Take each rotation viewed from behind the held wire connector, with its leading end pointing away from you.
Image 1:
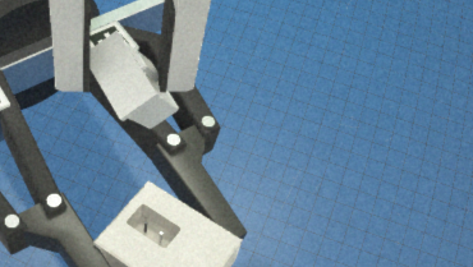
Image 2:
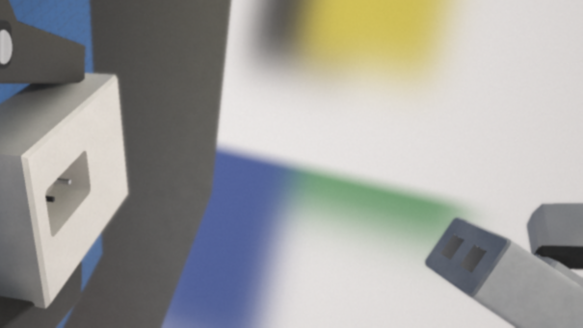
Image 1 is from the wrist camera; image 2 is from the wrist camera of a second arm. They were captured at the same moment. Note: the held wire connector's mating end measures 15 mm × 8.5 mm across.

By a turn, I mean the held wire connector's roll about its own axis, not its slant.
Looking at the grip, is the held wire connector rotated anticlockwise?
yes

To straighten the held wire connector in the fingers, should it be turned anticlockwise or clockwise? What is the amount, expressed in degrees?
30 deg clockwise
